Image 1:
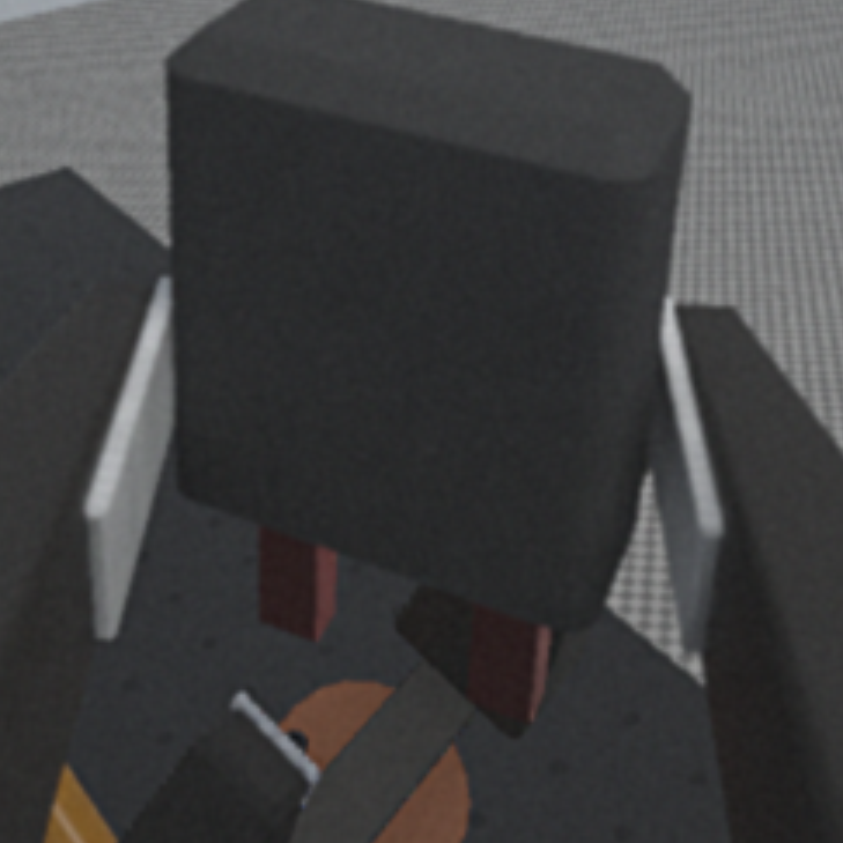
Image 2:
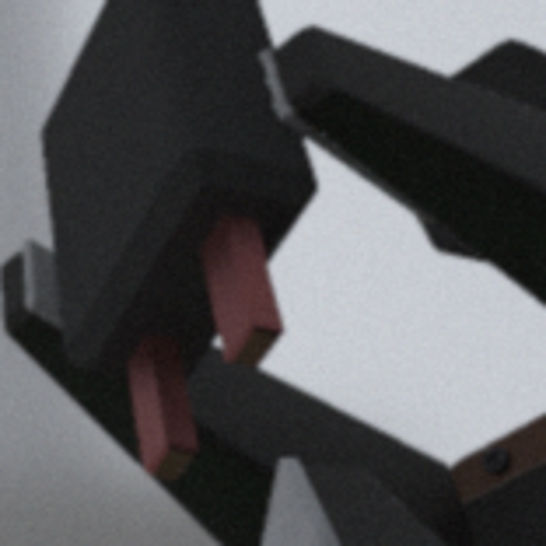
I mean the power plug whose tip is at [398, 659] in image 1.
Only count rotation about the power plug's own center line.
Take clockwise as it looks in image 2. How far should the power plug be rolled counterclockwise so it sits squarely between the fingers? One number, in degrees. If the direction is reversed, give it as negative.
-22

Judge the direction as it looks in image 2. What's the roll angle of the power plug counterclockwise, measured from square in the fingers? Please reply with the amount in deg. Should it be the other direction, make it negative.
22

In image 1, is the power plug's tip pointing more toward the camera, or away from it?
Away

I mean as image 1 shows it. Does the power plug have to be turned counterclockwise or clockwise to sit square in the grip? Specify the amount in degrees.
Counterclockwise, 22°

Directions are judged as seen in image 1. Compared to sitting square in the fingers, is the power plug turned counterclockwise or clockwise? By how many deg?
Clockwise, 22°
